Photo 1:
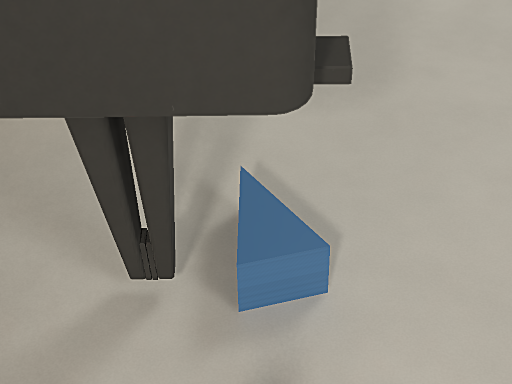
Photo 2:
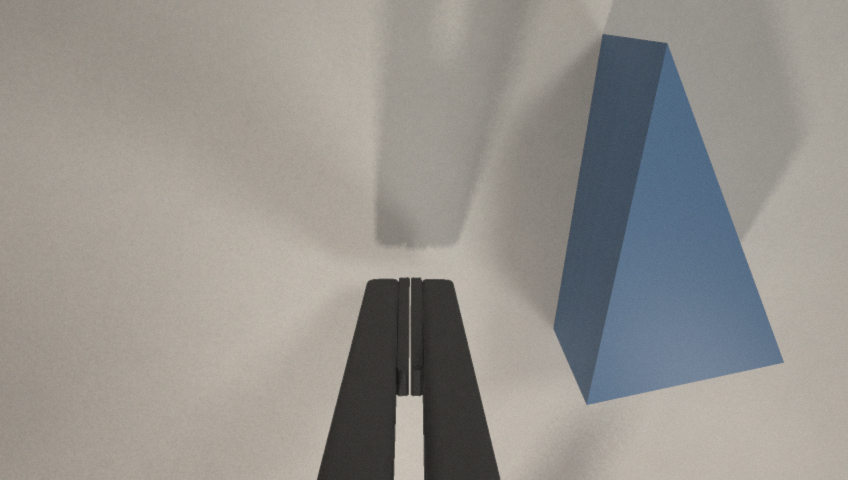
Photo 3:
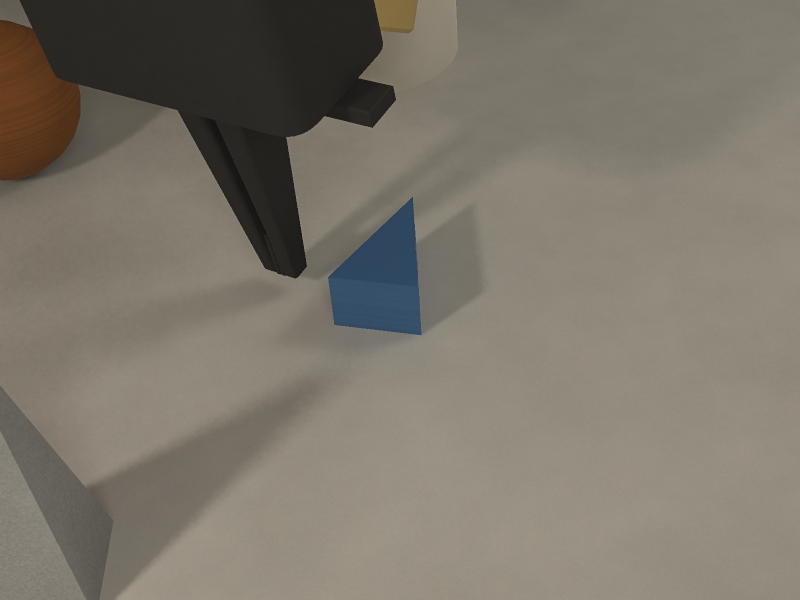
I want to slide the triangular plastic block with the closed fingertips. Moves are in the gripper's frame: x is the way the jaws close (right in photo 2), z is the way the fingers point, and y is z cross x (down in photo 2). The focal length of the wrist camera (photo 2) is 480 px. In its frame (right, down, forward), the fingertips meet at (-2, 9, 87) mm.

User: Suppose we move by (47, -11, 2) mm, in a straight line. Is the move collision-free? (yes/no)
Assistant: no
